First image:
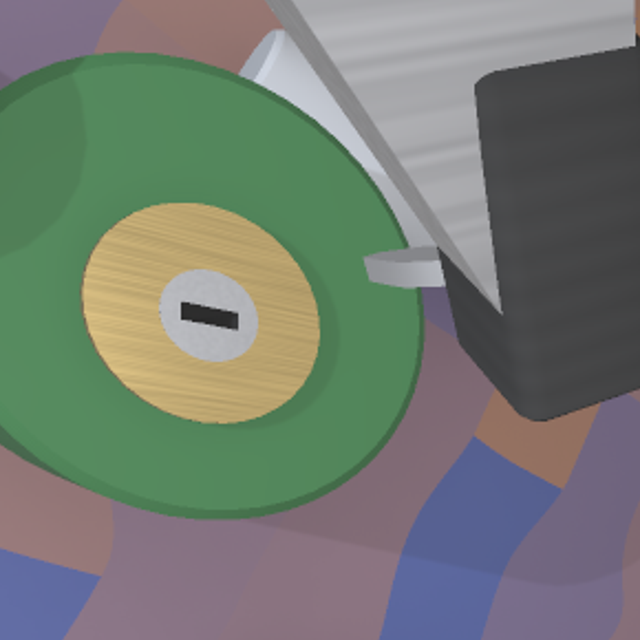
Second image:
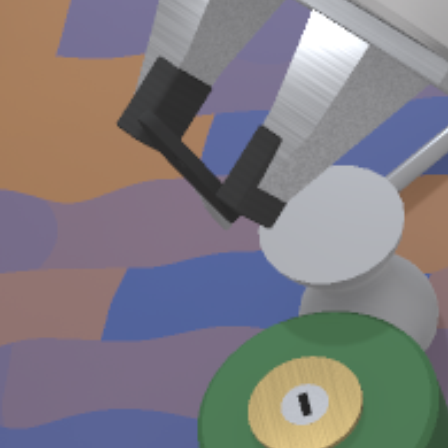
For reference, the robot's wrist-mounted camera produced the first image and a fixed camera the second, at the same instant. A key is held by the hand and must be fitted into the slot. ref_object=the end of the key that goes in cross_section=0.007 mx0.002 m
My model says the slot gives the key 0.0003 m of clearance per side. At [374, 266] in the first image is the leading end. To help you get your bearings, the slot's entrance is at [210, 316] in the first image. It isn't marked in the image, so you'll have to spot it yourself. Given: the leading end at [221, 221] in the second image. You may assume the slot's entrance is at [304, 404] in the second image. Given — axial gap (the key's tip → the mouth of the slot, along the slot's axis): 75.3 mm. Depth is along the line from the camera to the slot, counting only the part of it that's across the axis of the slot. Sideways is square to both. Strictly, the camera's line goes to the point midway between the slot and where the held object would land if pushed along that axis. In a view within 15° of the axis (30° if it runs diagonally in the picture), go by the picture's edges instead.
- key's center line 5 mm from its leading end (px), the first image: [418, 266]
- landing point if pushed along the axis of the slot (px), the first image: [160, 307]
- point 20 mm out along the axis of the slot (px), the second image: [285, 364]
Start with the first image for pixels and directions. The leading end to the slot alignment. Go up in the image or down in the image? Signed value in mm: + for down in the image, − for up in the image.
1.0
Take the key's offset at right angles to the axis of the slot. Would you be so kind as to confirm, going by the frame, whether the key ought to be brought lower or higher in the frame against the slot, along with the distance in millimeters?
Lower, 1.0 mm
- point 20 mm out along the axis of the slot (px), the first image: [253, 310]
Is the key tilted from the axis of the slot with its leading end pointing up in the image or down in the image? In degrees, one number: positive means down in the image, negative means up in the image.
-2
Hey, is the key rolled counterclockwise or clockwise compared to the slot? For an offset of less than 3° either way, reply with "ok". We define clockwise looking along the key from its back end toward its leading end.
counterclockwise
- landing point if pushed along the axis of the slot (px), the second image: [299, 386]
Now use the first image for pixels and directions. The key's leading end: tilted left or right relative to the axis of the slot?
left
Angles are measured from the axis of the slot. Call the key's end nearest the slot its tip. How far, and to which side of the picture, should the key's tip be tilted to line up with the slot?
22° to the right
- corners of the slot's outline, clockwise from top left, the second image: [297, 394], [306, 392], [312, 414], [303, 417]
